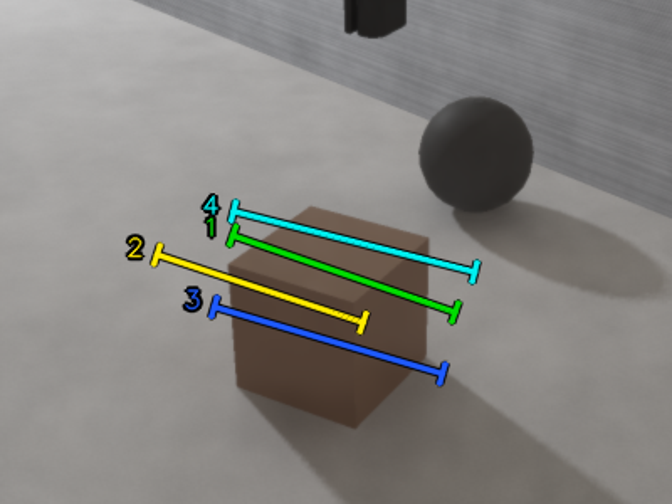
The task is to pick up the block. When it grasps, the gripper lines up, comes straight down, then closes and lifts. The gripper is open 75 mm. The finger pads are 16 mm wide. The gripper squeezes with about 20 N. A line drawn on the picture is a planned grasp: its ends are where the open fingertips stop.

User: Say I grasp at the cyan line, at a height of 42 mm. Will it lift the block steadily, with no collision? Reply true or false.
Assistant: false
